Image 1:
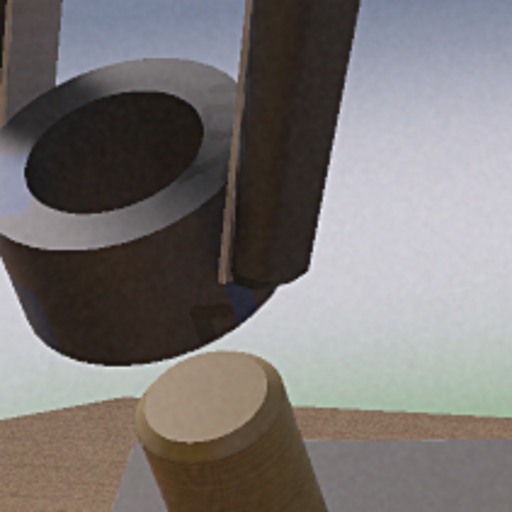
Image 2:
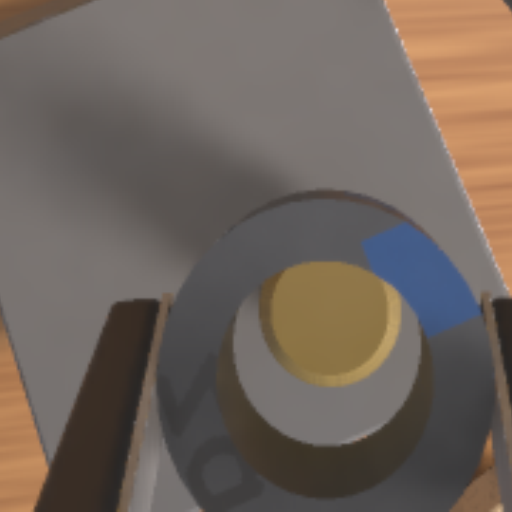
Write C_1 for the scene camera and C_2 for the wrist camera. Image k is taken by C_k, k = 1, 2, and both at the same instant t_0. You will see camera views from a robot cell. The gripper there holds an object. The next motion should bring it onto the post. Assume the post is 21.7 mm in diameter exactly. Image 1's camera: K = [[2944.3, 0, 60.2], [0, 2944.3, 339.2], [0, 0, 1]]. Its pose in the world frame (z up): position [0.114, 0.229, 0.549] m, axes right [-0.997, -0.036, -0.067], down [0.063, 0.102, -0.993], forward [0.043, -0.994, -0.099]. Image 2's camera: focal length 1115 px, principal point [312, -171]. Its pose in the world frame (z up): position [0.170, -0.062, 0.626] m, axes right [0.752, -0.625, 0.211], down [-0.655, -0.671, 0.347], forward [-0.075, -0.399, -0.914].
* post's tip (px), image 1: [205, 396]
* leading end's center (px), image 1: [158, 268]
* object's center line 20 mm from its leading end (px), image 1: [115, 156]
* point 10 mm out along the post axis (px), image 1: [186, 345]
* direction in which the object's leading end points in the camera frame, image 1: [0.30, 0.71, 0.64]
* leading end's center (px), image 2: [326, 341]
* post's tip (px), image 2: [329, 311]
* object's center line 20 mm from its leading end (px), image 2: [325, 375]
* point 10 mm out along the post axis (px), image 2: [328, 322]
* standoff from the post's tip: 24 mm
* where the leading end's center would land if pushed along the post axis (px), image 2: [330, 312]
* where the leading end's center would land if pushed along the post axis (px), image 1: [205, 395]

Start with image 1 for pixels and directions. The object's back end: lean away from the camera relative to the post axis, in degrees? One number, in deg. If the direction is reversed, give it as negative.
+1
